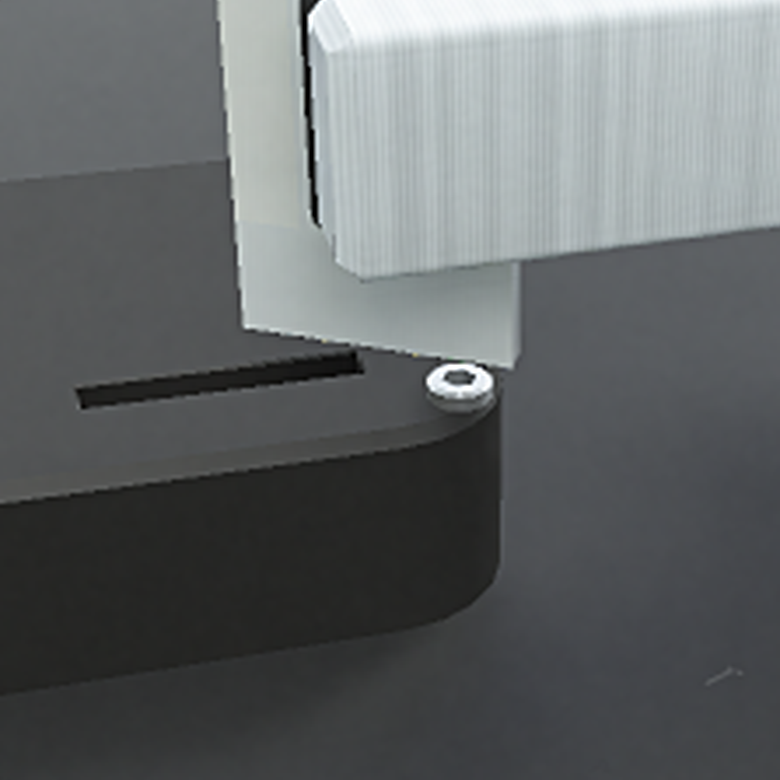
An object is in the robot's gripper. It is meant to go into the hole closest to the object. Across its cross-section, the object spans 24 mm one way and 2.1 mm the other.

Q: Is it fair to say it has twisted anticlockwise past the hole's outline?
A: No
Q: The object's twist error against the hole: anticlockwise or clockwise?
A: The twist error is clockwise.
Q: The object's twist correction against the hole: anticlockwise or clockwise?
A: The twist correction is anticlockwise.
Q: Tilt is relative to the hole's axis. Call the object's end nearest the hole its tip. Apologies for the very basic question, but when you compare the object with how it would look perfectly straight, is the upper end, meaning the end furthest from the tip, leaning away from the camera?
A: No
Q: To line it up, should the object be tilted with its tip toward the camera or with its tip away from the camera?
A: Tilt it 2° with its tip toward the camera.
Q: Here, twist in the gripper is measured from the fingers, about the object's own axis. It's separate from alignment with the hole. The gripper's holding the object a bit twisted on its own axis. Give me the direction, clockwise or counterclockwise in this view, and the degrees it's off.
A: Clockwise, 31°
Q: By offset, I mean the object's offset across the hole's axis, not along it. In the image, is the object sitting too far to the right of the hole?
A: Yes
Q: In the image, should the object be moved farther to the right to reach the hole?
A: No
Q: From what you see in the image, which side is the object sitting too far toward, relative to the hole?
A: The right
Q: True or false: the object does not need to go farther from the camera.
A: False
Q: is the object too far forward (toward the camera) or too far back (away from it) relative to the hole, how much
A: too far forward, 12.6 mm
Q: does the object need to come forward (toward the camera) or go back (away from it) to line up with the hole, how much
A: back, 12.6 mm
